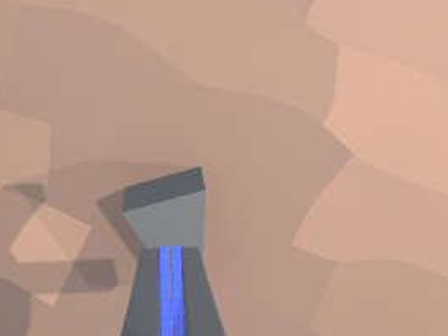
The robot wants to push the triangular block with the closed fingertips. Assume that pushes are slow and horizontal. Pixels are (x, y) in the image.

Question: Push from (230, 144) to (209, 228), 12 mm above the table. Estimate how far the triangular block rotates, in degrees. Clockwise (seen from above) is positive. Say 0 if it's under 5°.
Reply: 0
